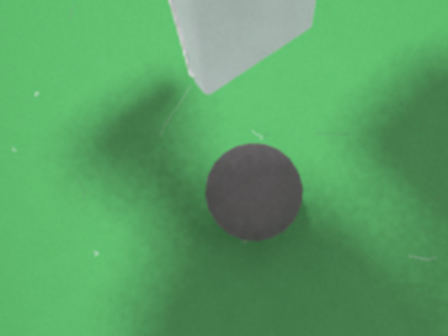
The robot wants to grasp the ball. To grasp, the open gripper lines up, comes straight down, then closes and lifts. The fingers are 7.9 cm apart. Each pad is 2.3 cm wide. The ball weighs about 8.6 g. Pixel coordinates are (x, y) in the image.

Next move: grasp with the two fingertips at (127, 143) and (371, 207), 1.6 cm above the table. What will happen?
It's held firmly, and lifts cleanly.
